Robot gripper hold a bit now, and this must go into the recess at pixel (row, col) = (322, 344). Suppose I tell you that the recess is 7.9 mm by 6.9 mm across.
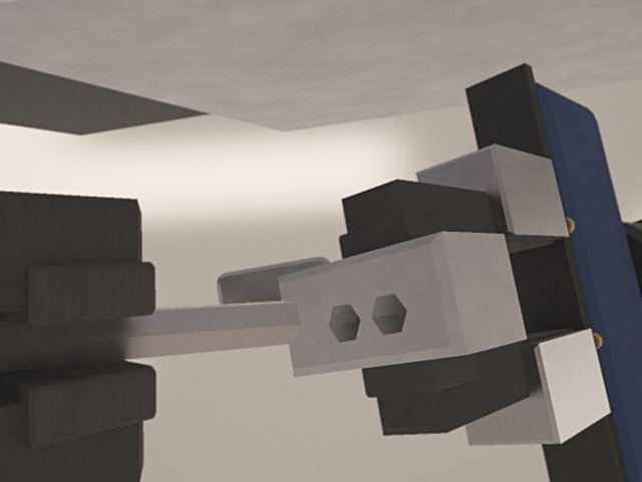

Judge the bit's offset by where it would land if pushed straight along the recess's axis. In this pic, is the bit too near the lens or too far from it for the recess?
Too near

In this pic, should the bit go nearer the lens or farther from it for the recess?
Farther

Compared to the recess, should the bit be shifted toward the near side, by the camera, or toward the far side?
Toward the far side, 6.9 mm.

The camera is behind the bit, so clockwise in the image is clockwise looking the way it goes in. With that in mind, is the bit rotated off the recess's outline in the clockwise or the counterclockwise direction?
It's rotated off in the clockwise direction.

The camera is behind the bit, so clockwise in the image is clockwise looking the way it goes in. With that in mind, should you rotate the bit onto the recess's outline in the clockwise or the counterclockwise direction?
Rotate it in the counterclockwise direction.

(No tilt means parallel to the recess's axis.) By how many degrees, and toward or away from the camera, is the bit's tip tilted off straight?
19 degrees, toward the camera.

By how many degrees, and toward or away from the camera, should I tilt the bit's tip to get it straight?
19 degrees, away from the camera.

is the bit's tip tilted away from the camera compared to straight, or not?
no

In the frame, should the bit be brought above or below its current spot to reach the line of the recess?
Below

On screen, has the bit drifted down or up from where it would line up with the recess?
Up

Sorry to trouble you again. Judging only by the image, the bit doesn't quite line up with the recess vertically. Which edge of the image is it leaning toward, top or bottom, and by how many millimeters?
Top, 1.4 mm

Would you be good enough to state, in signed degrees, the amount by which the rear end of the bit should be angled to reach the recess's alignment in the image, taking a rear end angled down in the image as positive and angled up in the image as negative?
+3°

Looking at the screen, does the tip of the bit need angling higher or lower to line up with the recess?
Higher
